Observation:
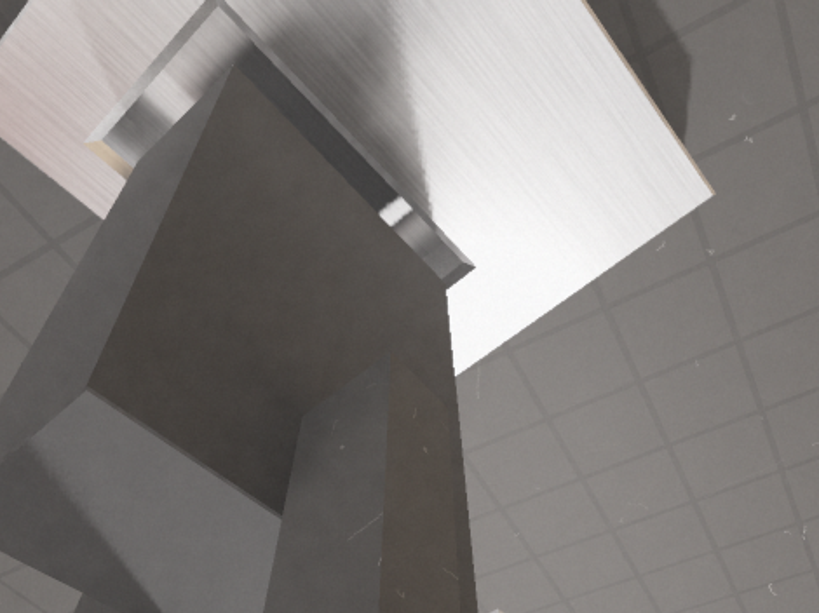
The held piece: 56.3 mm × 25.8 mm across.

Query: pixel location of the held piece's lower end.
(301,226)
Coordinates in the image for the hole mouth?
(291,208)
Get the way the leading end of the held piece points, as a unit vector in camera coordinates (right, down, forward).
[-0.02, -0.67, 0.74]
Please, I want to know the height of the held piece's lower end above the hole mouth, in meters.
0.0025 m
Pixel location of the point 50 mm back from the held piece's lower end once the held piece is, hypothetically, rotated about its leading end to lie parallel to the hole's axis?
(268,385)
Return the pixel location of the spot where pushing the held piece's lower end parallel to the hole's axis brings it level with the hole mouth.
(302,220)
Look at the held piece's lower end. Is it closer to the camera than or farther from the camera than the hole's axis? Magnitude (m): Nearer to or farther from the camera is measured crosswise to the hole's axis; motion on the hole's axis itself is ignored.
farther, 0.0017 m
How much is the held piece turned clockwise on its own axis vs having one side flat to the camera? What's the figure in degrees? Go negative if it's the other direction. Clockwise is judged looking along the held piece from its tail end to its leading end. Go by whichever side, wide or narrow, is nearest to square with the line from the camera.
+35
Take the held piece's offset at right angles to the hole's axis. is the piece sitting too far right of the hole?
yes
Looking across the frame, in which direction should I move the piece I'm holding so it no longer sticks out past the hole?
To the left.
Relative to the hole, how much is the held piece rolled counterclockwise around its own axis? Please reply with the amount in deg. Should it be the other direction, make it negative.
-1
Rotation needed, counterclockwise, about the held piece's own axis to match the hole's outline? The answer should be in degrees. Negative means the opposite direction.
+1
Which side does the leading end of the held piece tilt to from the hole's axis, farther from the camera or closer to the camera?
closer
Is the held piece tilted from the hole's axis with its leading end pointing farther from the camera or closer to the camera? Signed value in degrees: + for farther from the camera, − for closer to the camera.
-2
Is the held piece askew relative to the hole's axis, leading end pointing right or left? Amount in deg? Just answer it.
left, 1°
